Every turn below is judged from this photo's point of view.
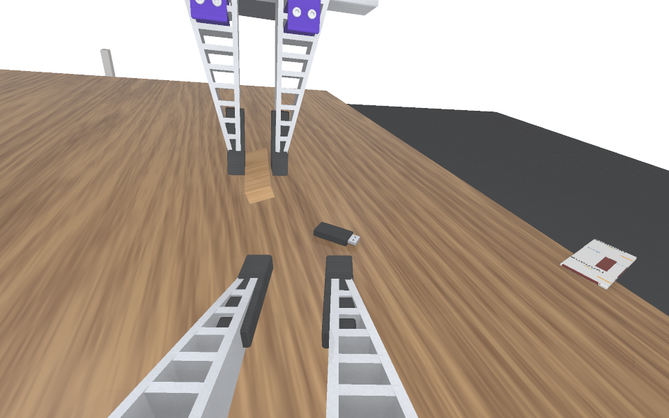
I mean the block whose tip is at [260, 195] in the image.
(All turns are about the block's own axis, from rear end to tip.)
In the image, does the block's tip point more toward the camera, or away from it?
toward
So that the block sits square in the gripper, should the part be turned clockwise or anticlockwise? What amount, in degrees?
19° clockwise
